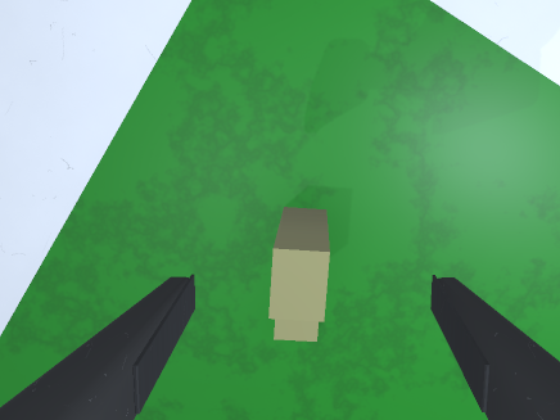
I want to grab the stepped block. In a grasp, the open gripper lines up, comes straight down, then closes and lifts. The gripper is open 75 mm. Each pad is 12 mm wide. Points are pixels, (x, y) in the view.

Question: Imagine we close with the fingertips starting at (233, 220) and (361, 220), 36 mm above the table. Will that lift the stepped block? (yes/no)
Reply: no
